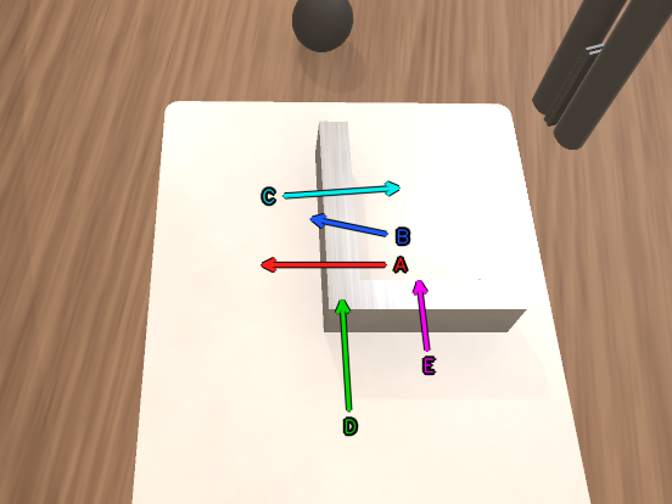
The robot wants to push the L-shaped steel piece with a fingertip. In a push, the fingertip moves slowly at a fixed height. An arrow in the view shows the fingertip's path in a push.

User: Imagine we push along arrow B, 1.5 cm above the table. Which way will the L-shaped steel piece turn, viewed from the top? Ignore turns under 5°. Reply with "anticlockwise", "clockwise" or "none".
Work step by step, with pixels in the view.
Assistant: The push goes from [385, 233] to [313, 219].
In the view, it goes mostly left.
The center of mass is at [375, 256].
The push's line passes above the center of mass.
Pushing left, above the center of mass, turns it counterclockwise.
Answer: anticlockwise
